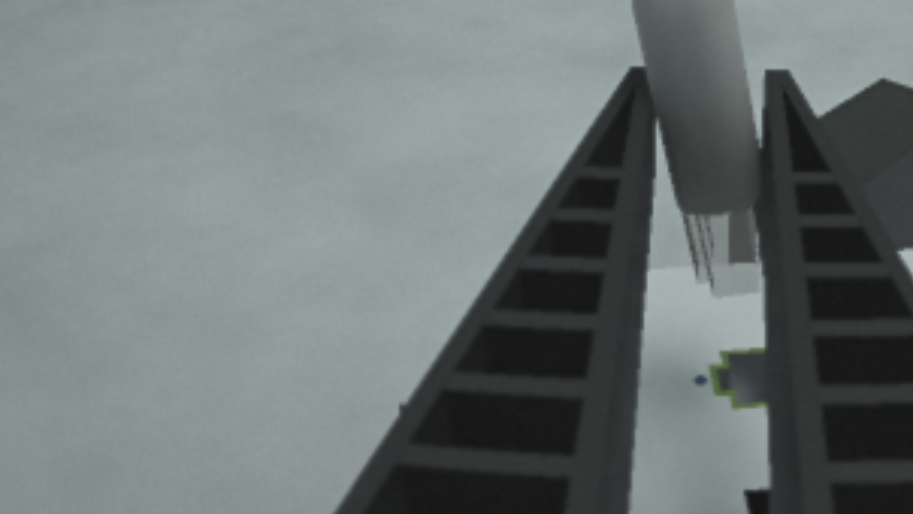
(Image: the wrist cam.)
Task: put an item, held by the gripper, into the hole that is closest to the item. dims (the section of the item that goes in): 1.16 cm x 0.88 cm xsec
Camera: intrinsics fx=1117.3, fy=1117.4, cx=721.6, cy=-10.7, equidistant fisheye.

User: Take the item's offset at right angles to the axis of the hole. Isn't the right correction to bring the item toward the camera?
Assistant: No
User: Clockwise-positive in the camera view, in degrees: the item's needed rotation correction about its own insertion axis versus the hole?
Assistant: -8°
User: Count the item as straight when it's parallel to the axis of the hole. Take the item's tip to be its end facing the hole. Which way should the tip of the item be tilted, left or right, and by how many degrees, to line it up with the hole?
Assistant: Left, 10 degrees
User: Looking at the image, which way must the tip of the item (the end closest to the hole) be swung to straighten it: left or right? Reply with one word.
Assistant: left
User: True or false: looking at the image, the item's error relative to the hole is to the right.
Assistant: False
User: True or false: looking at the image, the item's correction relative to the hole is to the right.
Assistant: True
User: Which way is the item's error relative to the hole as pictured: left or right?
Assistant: Left
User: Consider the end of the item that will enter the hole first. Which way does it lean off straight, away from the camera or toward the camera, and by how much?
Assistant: Away from the camera, 5°
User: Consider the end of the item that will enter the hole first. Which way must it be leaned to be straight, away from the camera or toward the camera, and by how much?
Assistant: Toward the camera, 5°
